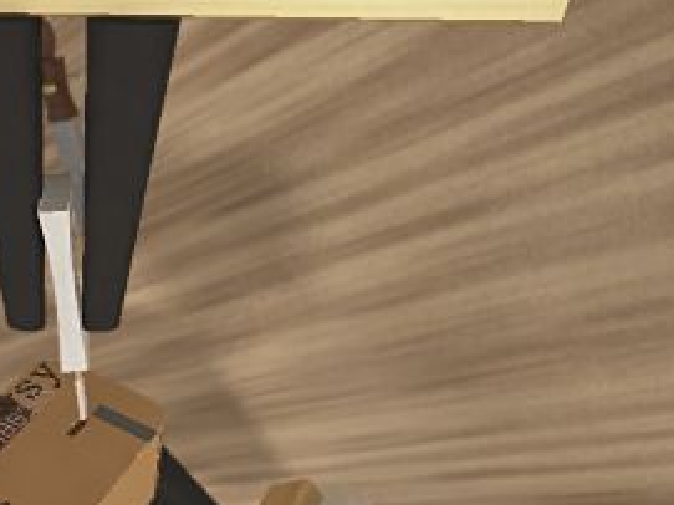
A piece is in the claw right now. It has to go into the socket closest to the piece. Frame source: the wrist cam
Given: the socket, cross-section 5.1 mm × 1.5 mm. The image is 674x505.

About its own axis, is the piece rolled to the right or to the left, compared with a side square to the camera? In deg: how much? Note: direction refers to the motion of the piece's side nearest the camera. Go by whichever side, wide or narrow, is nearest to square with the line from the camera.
Unclear from this view: probably between 16.0 degrees left and 13.0 degrees right. I'd look again from closer, or from another side.
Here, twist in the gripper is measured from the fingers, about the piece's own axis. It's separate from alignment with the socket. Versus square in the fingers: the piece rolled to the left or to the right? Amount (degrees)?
Hard to tell from this view: probably between 19.0 degrees left and 10.0 degrees right. I'd look again from closer, or from another side.
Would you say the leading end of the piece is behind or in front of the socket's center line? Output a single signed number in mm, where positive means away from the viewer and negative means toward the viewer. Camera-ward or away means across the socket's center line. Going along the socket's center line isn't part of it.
1
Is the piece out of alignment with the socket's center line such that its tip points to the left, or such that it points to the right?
Right
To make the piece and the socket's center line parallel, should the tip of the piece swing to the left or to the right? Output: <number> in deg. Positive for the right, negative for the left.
-6.0
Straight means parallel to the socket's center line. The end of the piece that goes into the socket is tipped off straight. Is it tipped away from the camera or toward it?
away
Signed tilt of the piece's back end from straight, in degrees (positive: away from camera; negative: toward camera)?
-2.3°
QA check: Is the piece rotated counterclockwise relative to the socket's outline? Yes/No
Yes
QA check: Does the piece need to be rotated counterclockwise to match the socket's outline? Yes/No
No
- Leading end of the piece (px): (82, 410)
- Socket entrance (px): (77, 426)
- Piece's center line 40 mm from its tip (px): (55, 198)
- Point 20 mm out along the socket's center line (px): (78, 329)
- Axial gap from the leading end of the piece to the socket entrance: 3 mm
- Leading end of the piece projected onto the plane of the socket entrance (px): (82, 421)
